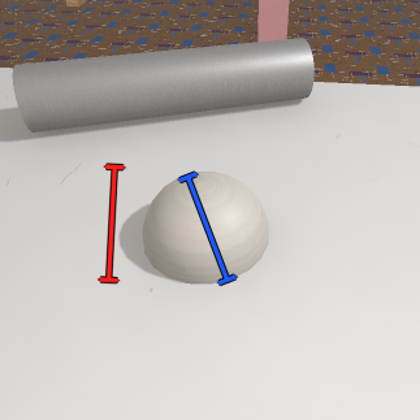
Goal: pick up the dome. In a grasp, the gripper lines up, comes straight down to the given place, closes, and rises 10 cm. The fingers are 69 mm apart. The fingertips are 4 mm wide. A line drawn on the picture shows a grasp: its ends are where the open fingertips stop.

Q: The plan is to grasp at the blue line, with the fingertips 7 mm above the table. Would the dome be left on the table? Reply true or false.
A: false
